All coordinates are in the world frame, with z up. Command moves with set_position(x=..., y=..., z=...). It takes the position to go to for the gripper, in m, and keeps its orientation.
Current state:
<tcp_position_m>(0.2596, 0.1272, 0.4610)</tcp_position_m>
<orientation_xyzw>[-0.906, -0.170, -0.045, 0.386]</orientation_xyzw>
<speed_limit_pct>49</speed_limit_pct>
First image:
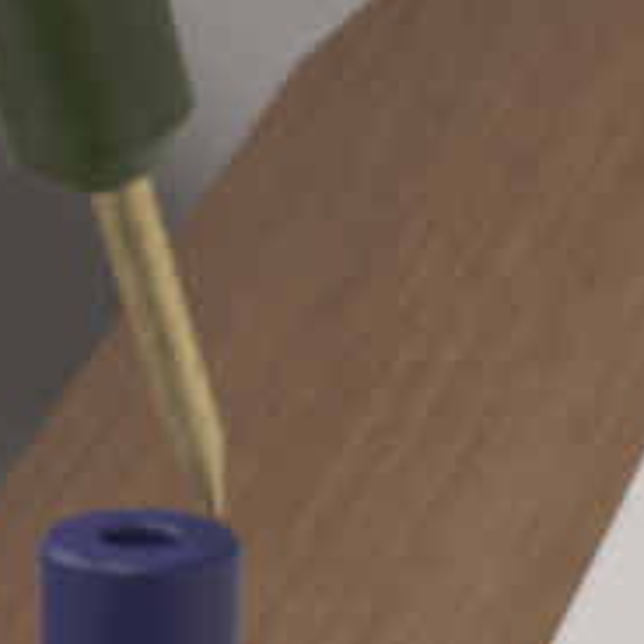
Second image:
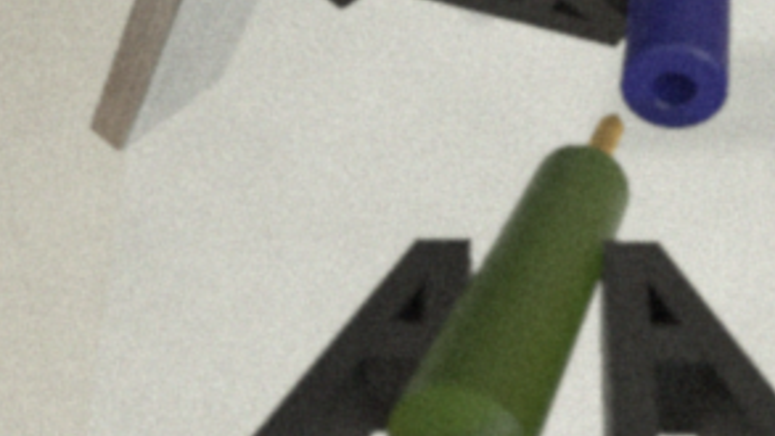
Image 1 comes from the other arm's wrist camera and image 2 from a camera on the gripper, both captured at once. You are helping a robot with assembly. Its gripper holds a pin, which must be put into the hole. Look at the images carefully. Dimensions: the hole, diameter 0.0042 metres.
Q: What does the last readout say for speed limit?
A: 49%
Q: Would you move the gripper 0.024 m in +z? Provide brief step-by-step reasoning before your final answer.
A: Now at (0.2596, 0.1272, 0.4610)
Move by (0.0000, 0.0000, 0.0240)
x: 0.2596 + 0.0000 = 0.2596
y: 0.1272 + 0.0000 = 0.1272
z: 0.4610 + 0.0240 = 0.4850
=> set_position(x=0.2596, y=0.1272, z=0.4850)
